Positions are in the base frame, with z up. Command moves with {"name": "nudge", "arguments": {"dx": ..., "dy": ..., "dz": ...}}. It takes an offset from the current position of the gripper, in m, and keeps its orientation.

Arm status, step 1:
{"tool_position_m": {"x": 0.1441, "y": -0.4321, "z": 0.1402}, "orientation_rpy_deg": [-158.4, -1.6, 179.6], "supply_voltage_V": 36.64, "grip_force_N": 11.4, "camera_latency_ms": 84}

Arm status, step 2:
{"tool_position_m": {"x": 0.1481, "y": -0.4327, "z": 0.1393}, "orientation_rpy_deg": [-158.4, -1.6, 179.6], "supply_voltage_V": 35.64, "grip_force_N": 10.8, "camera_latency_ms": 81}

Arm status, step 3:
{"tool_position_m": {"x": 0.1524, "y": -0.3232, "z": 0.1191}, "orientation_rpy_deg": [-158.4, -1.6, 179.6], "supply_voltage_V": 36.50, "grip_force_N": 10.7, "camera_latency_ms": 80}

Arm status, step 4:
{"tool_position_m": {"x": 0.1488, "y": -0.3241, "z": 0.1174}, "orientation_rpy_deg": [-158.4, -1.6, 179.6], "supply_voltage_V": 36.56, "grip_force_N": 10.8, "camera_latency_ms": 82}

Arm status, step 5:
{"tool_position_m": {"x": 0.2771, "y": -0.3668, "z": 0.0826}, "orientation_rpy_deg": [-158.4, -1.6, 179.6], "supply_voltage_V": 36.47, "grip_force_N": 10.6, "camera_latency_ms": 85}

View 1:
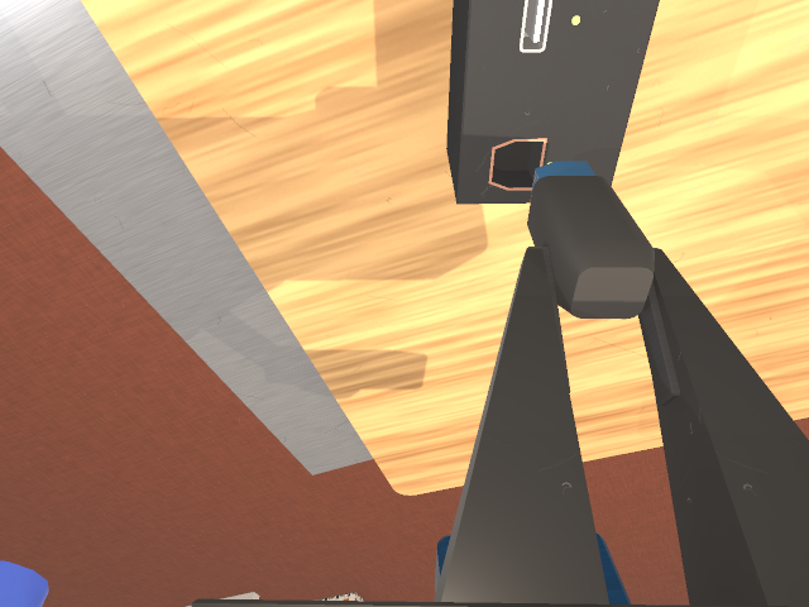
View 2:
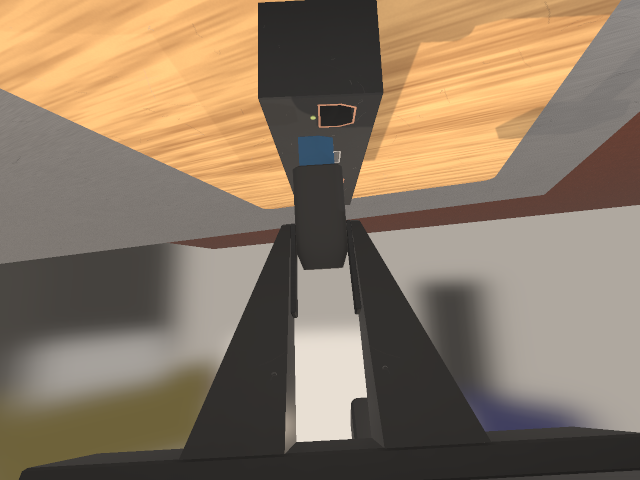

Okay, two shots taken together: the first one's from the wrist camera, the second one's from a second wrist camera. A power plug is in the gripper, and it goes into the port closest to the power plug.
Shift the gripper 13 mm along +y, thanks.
{"name": "nudge", "arguments": {"dx": 0.0000, "dy": 0.0130, "dz": 0.0000}}
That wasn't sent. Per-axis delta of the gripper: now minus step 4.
{"x": 0.1283, "y": -0.0427, "z": -0.0348}
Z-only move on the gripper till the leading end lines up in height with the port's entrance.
{"name": "nudge", "arguments": {"dx": 0.0000, "dy": 0.0000, "dz": -0.0114}}
